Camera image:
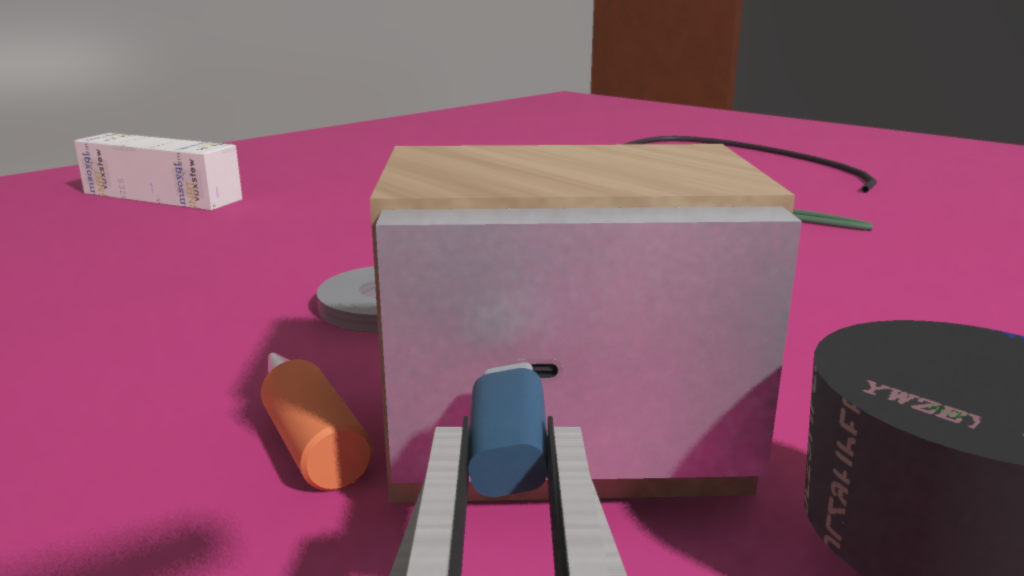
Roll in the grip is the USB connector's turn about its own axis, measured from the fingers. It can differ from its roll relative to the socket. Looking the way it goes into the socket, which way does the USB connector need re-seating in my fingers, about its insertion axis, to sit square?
Clockwise
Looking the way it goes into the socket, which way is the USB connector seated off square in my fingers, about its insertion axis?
Counterclockwise
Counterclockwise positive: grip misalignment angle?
+11°
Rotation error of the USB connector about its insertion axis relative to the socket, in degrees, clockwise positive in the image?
-11
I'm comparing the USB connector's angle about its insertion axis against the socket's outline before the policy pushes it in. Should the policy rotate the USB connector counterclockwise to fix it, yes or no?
No.
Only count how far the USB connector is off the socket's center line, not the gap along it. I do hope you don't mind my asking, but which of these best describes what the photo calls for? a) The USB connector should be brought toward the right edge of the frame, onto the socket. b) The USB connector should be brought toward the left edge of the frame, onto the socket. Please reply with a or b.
a
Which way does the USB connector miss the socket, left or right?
left
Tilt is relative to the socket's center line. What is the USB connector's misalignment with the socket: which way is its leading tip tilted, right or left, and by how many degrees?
Right, 2 degrees
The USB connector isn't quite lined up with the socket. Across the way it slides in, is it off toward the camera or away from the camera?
toward
